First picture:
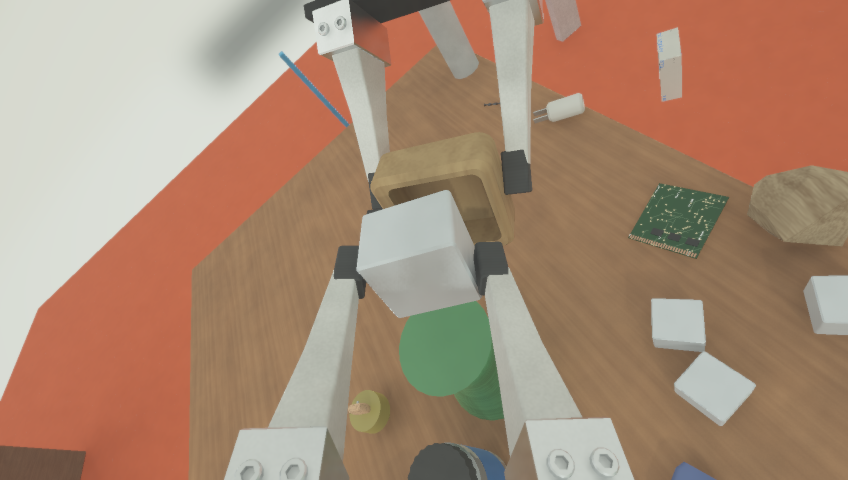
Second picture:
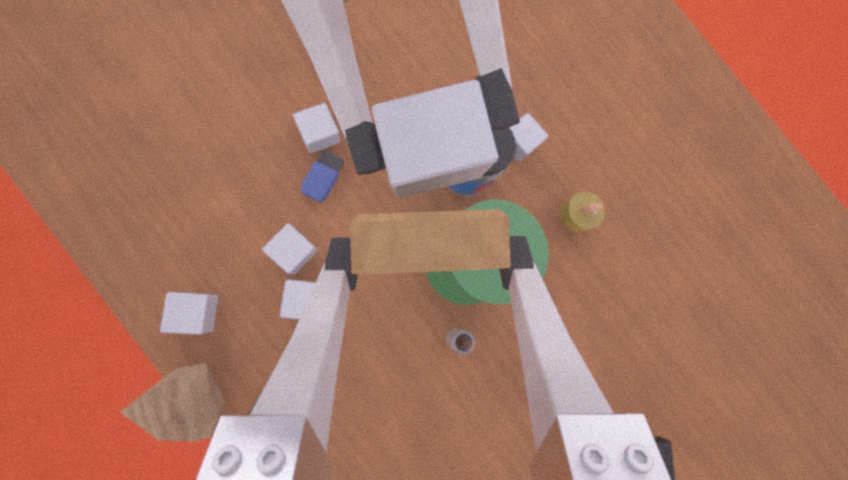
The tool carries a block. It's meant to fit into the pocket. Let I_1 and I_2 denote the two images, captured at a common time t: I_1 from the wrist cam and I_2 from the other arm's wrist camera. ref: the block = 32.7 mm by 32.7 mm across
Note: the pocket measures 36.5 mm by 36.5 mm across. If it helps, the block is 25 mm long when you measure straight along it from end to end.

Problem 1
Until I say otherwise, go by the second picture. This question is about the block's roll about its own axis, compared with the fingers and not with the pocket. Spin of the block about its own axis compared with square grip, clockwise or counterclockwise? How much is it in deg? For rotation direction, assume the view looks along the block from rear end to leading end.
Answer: 20.8° counterclockwise
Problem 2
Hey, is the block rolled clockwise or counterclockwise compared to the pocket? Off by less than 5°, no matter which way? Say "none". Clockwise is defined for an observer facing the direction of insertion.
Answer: none
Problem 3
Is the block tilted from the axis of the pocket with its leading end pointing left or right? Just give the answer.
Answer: right
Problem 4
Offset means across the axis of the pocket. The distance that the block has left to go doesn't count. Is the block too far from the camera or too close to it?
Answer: Too close to the camera, by 4 mm.
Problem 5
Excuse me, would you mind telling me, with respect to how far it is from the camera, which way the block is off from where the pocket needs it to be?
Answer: Too near the camera
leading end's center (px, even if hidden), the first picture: (421, 231)
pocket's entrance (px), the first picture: (446, 216)
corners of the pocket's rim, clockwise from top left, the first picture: (385, 190), (479, 172), (503, 239), (421, 248)
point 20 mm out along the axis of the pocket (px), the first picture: (439, 257)
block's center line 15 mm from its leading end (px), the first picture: (422, 263)
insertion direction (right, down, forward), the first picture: [0.17, -0.78, 0.61]
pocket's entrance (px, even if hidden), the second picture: (422, 216)
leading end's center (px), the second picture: (442, 181)
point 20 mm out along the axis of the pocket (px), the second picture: (420, 158)
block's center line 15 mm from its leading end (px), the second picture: (431, 138)
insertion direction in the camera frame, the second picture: [0.04, 1.00, 0.01]
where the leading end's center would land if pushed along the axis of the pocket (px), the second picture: (443, 214)
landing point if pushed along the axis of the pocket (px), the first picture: (425, 210)
